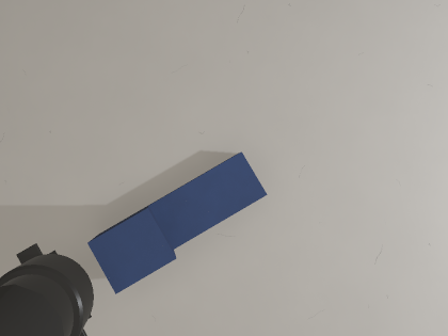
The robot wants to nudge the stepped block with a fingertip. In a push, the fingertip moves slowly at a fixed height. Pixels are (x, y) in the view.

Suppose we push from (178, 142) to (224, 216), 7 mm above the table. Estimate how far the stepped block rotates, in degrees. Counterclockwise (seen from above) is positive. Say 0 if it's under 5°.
-35

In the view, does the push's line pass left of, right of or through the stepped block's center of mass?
Right of it

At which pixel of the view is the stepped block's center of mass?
(157, 230)

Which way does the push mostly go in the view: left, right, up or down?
down
